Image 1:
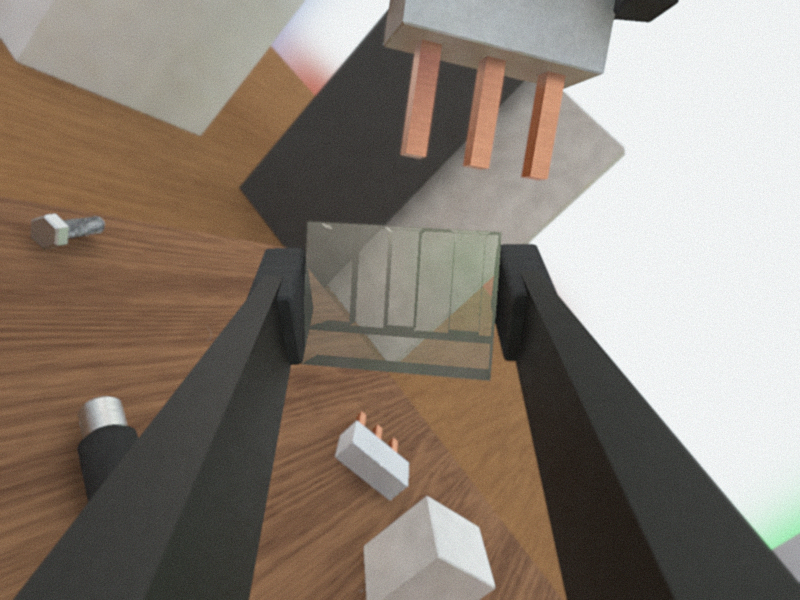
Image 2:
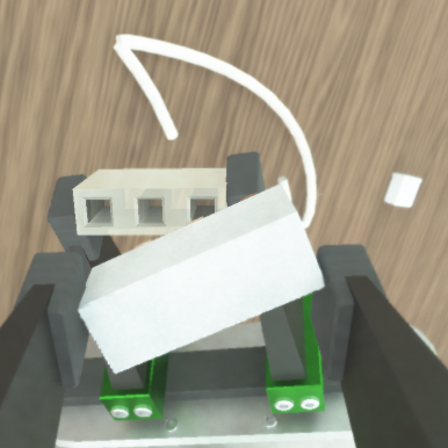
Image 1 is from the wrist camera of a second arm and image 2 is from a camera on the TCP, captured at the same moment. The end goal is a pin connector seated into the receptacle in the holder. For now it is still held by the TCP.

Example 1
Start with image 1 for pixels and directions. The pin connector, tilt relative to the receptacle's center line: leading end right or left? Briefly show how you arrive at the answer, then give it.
Leading end at [475, 167]
20 mm back along its center line: [493, 52]
If it were straight, that would be at [483, 54]
The difference has a component of 9.5 px right
At about 5.67 px/mm, that's 9.5 / 5.67 = 1.7 mm
Its rear end leans asin(1.7 / 20) = 5° that way, so its leading end points left
So: left
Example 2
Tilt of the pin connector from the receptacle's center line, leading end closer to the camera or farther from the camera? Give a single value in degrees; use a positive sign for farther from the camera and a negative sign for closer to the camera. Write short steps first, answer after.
Leading end at [475, 167]
20 mm back along its center line: [493, 52]
If it were straight, that would be at [483, 54]
The difference has a component of 2.2 px closer to the camera
At about 2.25 px/mm, that's 2.2 / 2.25 = 1.0 mm
Its rear end leans asin(1.0 / 20) = 3° that way, so its leading end points farther from the camera
So: +3
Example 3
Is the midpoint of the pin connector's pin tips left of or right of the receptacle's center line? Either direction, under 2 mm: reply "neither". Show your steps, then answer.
Leading end at [475, 167], receptacle at [406, 228]
Gap along the axis ≈ 11.6 mm
Pushed straight in, it lands at [471, 231]
Its miss has a component of 65.1 px right
Scale that way ≈ 5.42 px/mm
Offset = 65.1 / 5.42 = 12.0 mm
So: right
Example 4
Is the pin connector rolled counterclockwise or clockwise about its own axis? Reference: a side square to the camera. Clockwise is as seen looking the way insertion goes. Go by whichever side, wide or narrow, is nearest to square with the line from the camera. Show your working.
Across its leading end, its midline runs from [403, 153] to [542, 179]
Square to the camera, that would run from [400, 157] to [552, 177]
So it's rolled about 22° counterclockwise
So: counterclockwise
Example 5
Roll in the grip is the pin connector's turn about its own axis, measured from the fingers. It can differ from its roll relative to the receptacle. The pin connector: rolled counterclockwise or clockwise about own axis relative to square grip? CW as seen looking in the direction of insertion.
counterclockwise
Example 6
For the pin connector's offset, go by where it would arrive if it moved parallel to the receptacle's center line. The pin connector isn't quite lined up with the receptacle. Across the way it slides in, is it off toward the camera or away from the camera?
toward
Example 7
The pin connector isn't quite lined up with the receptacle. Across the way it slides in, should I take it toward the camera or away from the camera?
away
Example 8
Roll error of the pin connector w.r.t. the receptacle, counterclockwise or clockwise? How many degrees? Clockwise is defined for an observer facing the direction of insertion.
counterclockwise, 23 deg
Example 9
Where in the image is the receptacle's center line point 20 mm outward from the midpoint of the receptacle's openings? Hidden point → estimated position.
[412, 119]
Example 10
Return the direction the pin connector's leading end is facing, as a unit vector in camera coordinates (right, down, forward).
[-0.14, 0.98, 0.13]
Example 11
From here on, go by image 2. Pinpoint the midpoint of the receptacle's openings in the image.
[149, 212]
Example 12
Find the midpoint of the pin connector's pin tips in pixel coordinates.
[198, 227]
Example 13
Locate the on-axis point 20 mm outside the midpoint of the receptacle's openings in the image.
[134, 235]
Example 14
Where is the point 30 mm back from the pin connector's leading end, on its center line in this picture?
[200, 281]
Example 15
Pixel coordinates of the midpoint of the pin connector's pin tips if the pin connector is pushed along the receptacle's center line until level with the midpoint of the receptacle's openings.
[202, 214]
